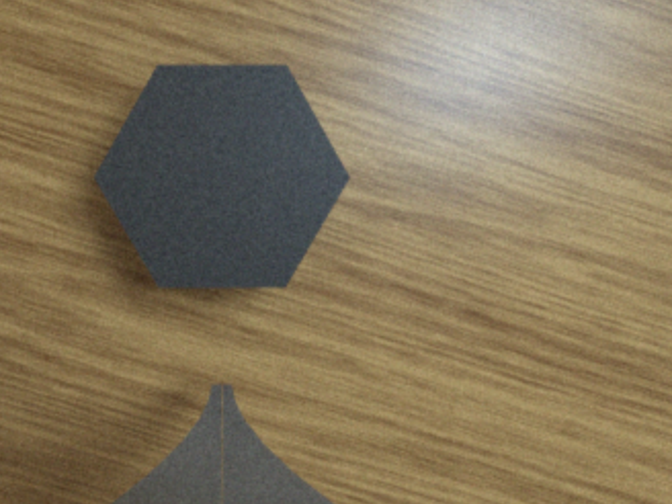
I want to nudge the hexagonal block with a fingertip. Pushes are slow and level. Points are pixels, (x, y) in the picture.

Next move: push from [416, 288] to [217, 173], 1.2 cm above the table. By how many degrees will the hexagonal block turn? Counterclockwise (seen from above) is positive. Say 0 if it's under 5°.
0
